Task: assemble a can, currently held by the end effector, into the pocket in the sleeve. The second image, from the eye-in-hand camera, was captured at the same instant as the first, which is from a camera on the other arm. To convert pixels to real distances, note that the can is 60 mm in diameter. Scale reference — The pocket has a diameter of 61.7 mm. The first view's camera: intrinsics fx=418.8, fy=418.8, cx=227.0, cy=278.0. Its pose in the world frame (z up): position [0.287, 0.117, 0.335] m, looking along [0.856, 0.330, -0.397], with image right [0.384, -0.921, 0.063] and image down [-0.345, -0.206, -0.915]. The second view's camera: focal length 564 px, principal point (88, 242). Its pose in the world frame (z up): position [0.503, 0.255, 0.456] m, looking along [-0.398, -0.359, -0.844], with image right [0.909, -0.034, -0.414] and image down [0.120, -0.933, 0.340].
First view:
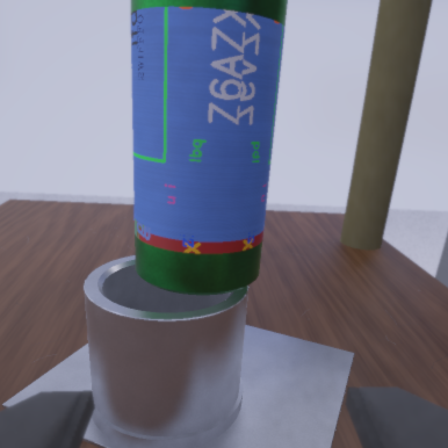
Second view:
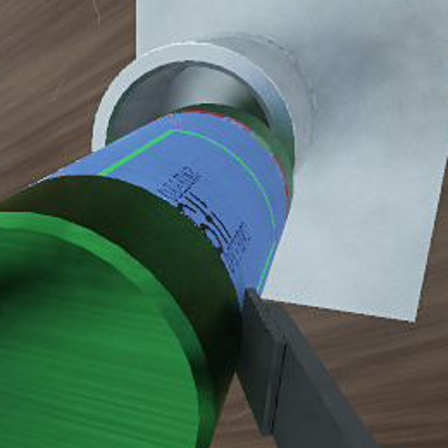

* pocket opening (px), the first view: (168, 280)
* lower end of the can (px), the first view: (197, 270)
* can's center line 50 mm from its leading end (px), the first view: (202, 166)
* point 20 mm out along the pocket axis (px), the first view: (168, 241)
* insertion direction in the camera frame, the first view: [-0.06, 0.92, 0.40]
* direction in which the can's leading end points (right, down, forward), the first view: [-0.07, 0.92, 0.39]
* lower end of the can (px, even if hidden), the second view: (207, 185)
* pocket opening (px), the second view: (186, 152)
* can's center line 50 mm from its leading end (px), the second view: (169, 229)
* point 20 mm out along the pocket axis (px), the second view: (170, 164)
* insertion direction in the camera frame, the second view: [0.41, -0.34, 0.84]
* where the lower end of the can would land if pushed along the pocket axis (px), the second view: (210, 183)
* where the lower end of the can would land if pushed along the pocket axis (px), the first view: (197, 278)

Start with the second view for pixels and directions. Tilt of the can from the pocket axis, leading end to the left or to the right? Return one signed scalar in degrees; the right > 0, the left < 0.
-1

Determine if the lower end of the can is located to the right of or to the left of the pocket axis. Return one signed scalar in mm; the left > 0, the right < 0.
-10.0

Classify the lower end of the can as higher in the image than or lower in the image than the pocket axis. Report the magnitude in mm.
lower, 10.6 mm

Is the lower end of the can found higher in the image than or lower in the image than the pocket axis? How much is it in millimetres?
lower, 10.6 mm

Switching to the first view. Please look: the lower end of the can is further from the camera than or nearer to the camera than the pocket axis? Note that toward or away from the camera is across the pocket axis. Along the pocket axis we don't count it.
further

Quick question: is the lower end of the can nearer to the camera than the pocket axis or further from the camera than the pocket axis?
further
